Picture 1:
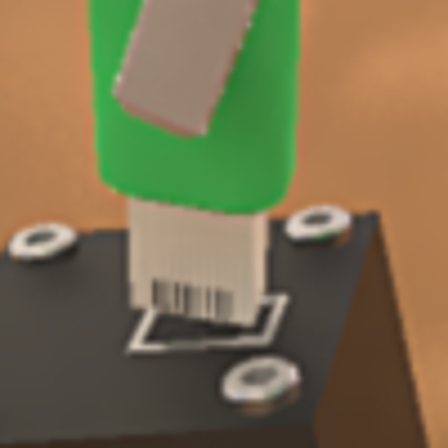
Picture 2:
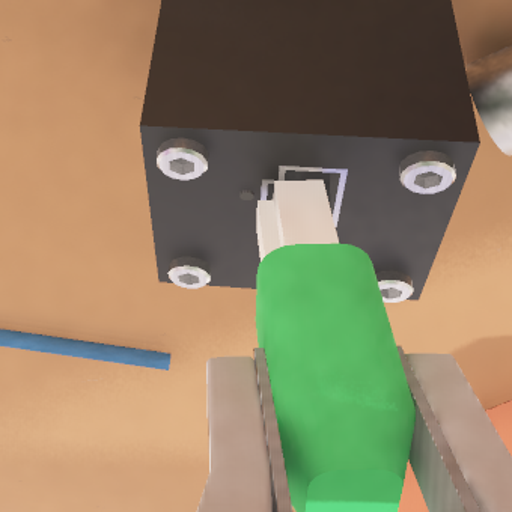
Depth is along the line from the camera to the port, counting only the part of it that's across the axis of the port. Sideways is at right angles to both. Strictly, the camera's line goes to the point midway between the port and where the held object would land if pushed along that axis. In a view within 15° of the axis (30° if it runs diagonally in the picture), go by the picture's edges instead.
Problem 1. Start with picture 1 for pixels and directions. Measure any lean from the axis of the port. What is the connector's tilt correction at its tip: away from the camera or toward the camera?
The tip needs 11° toward the camera.

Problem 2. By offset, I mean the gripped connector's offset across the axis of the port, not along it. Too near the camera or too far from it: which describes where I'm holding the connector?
Too far from it.

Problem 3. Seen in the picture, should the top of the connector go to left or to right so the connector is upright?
left
